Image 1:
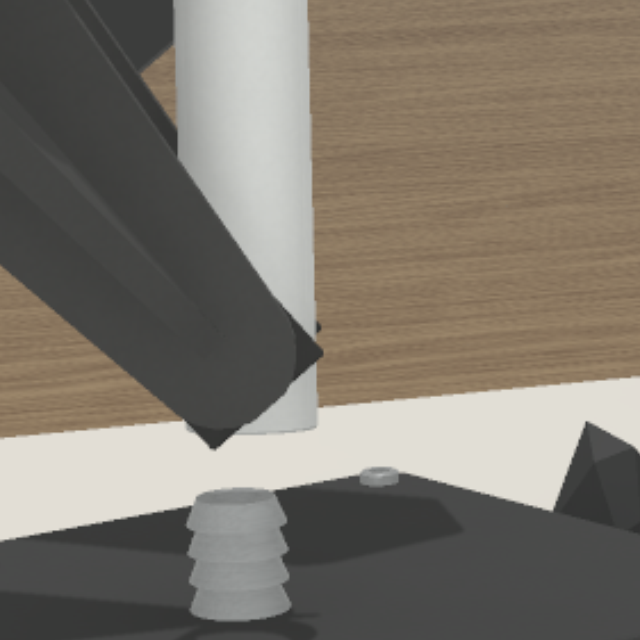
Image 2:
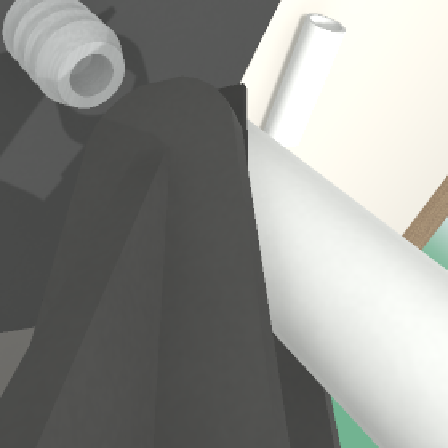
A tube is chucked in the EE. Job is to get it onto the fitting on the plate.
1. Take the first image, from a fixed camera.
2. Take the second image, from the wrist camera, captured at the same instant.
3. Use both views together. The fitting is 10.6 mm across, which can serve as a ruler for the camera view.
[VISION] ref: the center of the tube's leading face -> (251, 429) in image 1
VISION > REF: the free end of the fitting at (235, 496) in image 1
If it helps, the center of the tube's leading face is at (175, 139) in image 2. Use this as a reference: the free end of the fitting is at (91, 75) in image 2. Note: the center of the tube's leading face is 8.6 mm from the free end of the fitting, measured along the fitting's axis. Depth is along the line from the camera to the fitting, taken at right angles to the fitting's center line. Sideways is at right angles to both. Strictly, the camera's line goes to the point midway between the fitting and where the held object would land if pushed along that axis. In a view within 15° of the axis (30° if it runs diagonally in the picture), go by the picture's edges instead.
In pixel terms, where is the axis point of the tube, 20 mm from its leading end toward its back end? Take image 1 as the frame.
(246, 233)

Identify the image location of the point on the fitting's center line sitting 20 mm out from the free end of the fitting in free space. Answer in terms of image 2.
(191, 177)

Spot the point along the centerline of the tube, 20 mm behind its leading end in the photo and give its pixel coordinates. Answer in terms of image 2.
(283, 237)

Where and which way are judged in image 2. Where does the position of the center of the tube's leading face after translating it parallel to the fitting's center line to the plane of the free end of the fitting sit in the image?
(137, 101)

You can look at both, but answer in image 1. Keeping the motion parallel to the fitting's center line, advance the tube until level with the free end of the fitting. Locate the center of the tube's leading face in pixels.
(255, 511)

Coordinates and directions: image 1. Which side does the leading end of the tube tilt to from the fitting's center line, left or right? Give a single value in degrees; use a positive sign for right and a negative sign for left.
-1.2

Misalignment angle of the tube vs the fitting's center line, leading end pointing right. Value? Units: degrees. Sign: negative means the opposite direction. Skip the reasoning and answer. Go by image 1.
-1.2

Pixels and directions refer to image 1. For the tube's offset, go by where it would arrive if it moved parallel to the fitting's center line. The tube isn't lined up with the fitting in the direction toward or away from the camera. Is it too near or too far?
Too near

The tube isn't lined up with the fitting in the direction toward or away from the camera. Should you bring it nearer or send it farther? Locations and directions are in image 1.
Farther

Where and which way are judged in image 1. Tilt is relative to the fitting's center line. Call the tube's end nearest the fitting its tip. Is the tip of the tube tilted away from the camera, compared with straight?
No

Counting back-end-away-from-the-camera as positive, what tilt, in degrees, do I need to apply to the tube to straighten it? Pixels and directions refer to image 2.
6.2 degrees

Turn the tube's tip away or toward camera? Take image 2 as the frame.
toward
